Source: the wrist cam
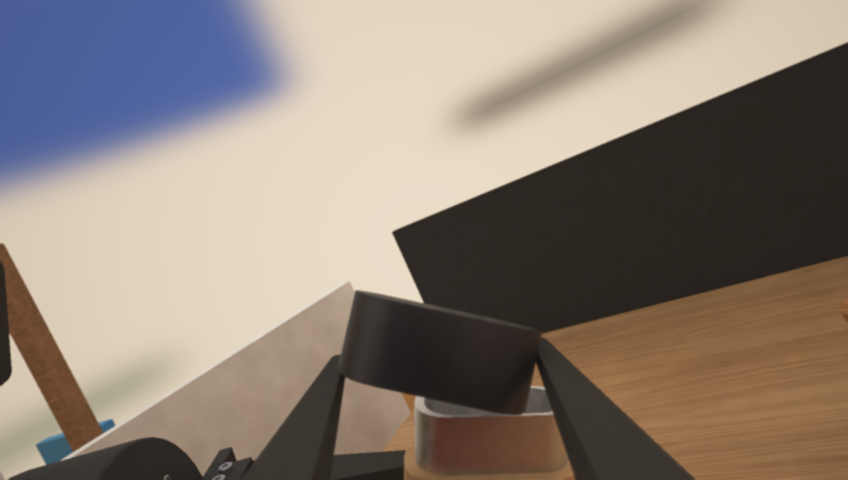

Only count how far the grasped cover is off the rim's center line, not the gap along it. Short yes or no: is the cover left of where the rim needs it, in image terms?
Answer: Yes
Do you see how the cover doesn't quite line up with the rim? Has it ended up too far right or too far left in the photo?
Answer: It's ended up too far left.
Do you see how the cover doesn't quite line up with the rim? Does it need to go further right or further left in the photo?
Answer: It needs to go further right.
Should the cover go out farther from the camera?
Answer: Yes
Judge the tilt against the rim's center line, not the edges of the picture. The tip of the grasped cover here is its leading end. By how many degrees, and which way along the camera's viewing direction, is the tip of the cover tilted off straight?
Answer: 13° toward the camera
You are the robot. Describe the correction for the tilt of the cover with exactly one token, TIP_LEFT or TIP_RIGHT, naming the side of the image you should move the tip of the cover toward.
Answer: TIP_RIGHT
